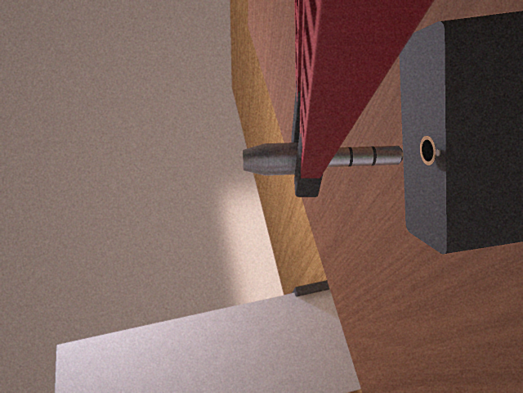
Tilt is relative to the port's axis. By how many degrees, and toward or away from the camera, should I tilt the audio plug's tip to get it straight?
2 degrees, away from the camera.
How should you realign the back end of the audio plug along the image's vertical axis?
Tilt it down
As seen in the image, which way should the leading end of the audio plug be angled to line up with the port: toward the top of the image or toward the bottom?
top
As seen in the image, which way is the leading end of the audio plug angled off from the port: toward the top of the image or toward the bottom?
bottom
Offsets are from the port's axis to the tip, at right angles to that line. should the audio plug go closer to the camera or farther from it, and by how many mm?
closer to the camera, 3.2 mm
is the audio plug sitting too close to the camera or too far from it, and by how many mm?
too far from the camera, 3.2 mm
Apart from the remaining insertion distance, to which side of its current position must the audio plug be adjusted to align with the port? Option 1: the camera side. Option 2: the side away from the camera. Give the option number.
1
